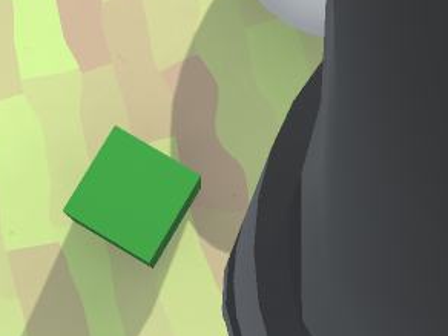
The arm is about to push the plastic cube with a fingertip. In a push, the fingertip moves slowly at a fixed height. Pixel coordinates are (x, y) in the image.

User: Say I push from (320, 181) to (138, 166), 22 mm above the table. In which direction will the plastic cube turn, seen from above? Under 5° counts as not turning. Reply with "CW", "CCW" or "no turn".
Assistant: CCW
